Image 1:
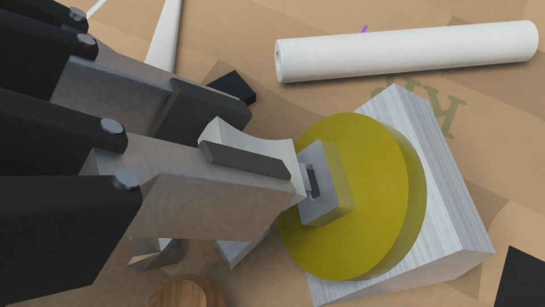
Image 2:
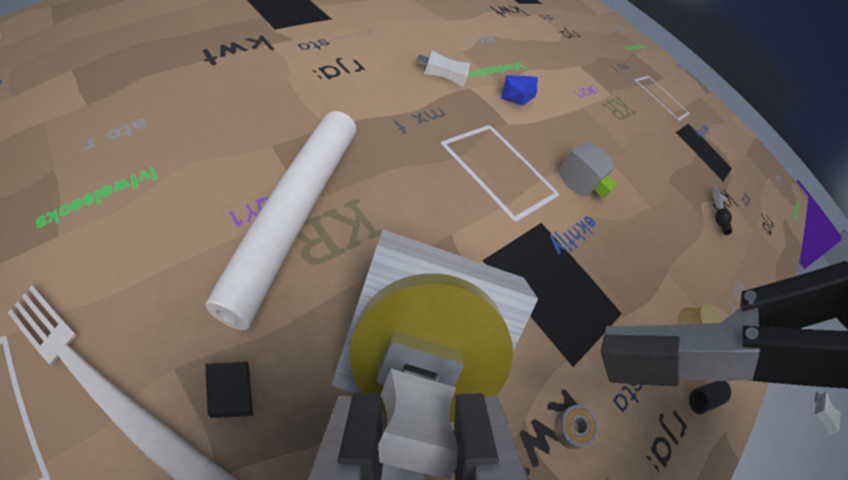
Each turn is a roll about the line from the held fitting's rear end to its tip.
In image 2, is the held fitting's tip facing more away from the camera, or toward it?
away

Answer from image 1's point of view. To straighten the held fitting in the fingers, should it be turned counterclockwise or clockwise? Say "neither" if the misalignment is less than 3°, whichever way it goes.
counterclockwise

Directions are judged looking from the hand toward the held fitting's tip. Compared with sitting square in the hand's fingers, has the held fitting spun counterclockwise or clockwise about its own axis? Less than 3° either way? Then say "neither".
clockwise

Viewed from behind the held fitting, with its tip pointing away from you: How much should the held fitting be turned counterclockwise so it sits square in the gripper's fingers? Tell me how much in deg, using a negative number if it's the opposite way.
+19
